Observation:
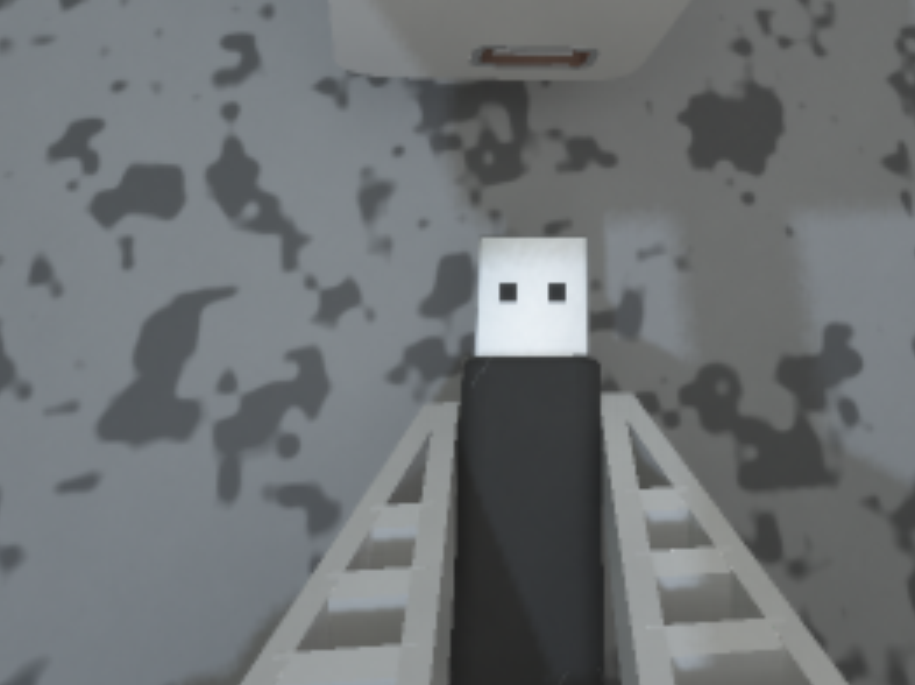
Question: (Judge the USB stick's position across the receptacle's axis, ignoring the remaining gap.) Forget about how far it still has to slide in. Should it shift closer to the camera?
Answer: Yes
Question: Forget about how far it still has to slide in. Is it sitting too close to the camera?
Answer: No
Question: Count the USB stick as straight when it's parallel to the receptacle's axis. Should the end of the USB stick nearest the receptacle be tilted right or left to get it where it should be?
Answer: left
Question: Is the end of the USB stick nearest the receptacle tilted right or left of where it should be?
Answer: right
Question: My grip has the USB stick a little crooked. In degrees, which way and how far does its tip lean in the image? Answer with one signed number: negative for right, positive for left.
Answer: -2°
